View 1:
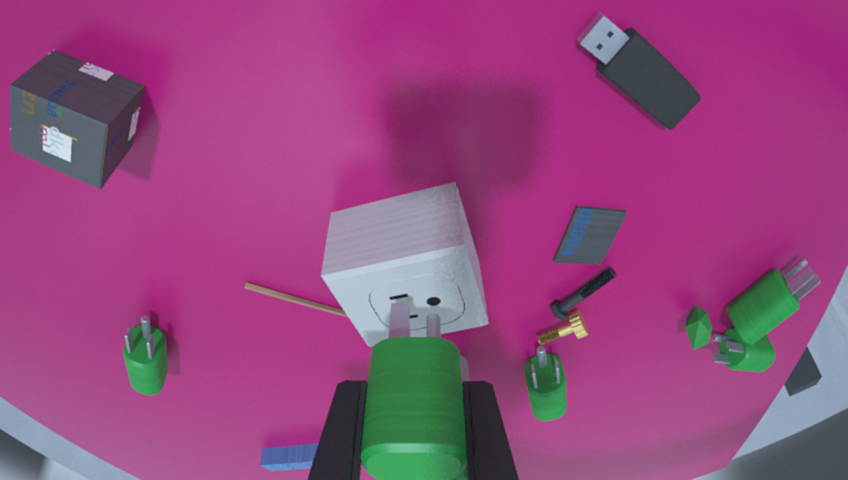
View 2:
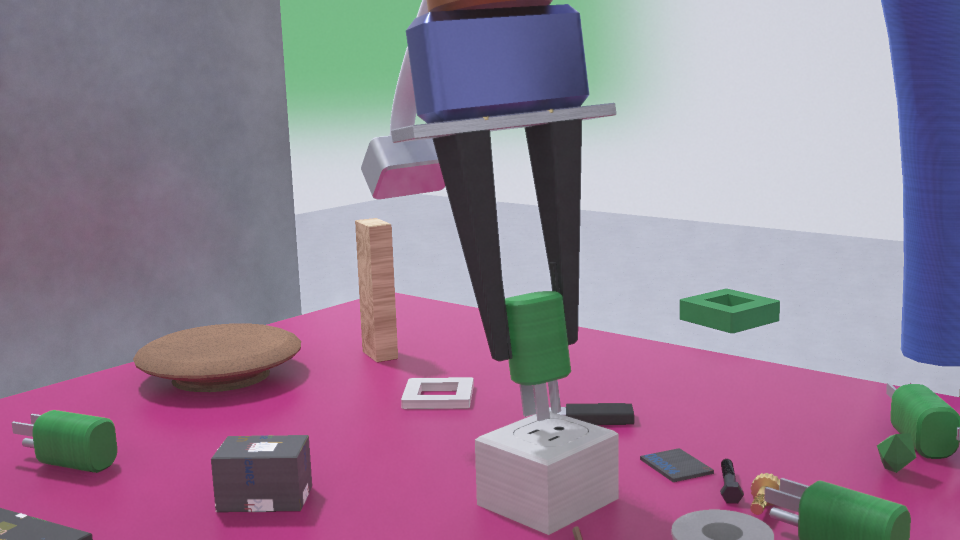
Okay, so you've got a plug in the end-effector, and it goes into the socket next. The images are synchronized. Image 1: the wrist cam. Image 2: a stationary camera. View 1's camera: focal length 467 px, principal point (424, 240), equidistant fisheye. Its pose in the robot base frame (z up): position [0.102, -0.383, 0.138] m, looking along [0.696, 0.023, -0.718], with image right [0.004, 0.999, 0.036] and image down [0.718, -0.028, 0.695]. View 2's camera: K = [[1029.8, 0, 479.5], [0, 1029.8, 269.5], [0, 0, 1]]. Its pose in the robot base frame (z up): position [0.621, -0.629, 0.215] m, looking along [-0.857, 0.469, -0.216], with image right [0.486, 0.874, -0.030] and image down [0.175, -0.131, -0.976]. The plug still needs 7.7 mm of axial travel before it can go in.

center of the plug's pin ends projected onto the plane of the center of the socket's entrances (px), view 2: (546, 430)
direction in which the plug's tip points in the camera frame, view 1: [0.00, -0.59, 0.81]
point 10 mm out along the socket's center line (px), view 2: (550, 411)
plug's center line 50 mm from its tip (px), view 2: (532, 311)
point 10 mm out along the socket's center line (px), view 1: (418, 327)
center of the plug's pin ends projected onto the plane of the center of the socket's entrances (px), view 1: (415, 299)
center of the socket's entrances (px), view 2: (550, 431)

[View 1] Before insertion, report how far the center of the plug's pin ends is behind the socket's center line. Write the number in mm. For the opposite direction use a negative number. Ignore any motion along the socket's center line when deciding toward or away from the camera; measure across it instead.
-2.8

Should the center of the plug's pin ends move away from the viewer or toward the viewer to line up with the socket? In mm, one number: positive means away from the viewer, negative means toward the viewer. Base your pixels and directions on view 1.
2.8
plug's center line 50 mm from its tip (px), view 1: (414, 445)

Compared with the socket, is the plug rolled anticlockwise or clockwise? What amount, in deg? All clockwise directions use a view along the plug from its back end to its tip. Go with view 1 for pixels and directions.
clockwise, 16°

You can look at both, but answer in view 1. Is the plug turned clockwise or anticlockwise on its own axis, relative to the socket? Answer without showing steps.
clockwise

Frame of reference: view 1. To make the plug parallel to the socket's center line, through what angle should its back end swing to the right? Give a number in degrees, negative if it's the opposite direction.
2

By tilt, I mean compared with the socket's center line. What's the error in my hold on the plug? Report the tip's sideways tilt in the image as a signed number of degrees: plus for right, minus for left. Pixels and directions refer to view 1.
2°
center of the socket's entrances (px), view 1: (417, 304)
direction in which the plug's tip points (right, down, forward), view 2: [0.13, 0.99, 0.11]

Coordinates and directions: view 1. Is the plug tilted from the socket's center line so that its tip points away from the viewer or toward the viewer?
away
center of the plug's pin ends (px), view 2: (546, 415)
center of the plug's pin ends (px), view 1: (416, 317)

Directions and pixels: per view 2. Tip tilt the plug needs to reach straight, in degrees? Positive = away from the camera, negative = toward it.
+6°

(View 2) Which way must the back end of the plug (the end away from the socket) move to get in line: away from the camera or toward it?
Toward it
